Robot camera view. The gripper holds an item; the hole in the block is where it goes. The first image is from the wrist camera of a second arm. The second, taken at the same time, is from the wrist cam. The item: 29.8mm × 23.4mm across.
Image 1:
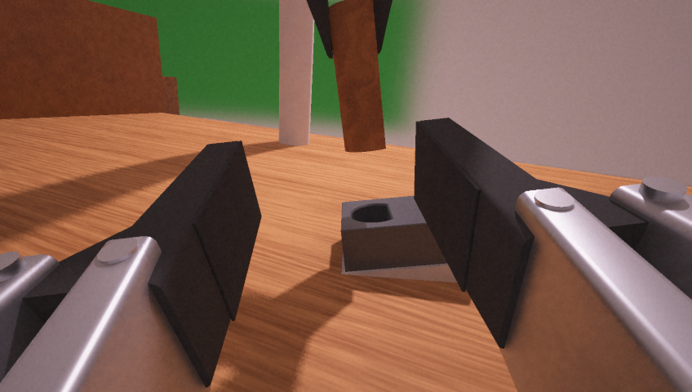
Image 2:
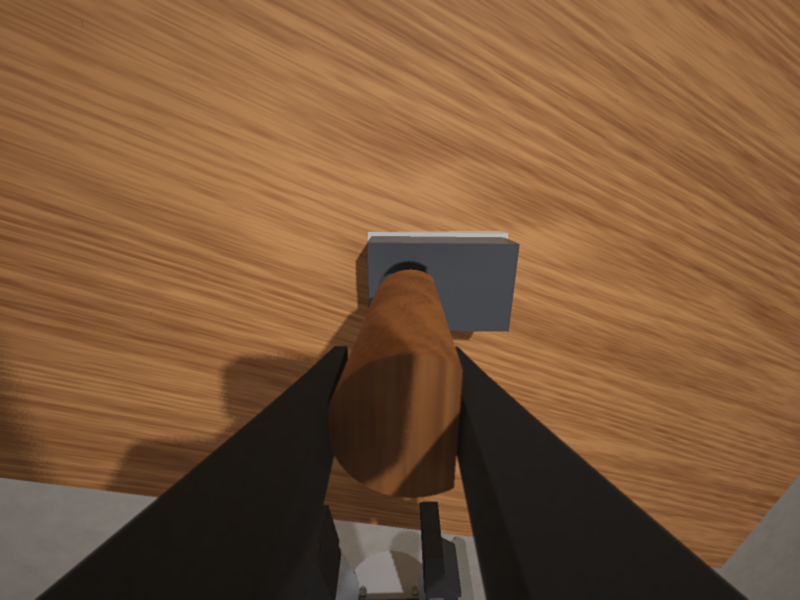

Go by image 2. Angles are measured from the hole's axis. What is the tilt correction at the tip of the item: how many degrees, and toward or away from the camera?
2.5° toward the camera

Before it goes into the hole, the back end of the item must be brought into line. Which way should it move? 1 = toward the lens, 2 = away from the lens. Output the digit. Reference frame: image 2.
2

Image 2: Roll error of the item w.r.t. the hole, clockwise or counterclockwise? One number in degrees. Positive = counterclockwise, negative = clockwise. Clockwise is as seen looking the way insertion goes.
0.0

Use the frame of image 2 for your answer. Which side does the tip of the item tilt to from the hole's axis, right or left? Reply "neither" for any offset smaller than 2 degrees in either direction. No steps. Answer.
neither

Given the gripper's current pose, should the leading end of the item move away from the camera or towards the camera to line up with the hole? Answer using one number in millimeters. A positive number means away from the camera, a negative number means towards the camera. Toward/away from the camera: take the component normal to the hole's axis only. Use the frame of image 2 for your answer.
5
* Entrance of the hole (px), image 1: (375, 212)
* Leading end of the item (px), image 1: (369, 147)
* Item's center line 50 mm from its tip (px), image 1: (360, 58)
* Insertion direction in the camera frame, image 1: [0.10, 0.94, 0.32]
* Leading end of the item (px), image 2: (410, 306)
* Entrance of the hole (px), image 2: (408, 290)
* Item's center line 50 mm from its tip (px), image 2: (410, 363)
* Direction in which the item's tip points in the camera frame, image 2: [0.03, -0.27, 0.96]
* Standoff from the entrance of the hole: 40 mm
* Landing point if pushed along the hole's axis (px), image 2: (408, 280)
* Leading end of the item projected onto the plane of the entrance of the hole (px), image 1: (374, 209)

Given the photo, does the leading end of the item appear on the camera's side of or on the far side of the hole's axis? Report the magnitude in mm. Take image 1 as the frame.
Far side, 5 mm
